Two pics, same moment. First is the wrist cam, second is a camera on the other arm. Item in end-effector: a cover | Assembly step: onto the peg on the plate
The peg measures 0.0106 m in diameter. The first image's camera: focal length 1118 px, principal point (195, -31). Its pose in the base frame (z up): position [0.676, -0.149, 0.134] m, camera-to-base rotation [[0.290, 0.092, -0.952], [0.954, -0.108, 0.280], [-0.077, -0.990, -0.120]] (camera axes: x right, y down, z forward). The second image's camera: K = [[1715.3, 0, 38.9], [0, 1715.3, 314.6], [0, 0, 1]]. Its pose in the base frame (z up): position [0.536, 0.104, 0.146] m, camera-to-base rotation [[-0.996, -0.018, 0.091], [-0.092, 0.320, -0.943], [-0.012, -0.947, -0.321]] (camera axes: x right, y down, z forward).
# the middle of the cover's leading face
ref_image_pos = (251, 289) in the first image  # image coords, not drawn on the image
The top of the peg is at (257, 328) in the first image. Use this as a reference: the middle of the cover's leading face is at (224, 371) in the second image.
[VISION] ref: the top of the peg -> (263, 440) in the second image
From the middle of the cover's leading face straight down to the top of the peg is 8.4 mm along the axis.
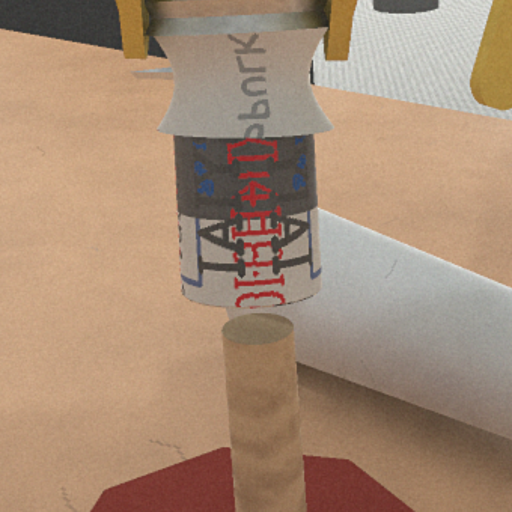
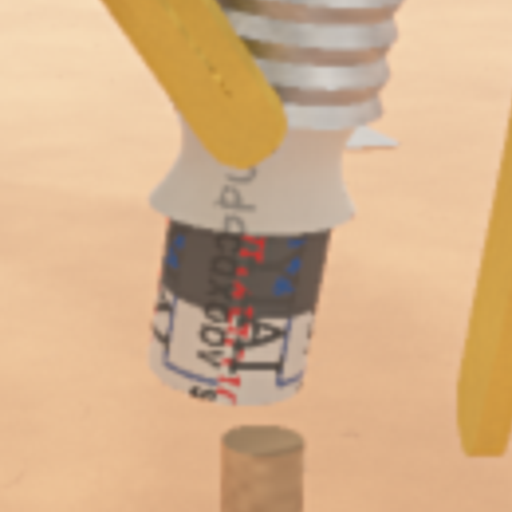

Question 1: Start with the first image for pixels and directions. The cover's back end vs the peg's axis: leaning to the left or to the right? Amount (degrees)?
Right, 1°

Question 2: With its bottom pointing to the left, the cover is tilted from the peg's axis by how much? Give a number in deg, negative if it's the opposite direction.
1
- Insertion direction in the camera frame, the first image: [0.08, 0.99, 0.12]
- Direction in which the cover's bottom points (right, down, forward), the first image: [0.05, 1.00, -0.03]
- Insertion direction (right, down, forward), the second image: [0.01, 0.95, 0.32]
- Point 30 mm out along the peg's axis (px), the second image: (270, 212)
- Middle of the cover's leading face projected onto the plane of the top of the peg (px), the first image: (255, 345)
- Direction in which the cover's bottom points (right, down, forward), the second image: [-0.11, 0.91, 0.39]

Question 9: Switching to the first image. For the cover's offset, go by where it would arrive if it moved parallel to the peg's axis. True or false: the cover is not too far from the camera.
True

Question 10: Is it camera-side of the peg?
Yes.
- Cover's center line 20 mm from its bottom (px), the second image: (249, 225)

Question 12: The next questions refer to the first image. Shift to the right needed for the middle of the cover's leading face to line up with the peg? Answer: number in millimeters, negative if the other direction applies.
0
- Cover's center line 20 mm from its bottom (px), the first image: (244, 147)
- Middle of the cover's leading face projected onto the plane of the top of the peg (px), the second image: (222, 432)

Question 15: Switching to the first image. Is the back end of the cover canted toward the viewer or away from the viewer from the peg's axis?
Away

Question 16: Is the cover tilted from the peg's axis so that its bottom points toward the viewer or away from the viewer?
Toward
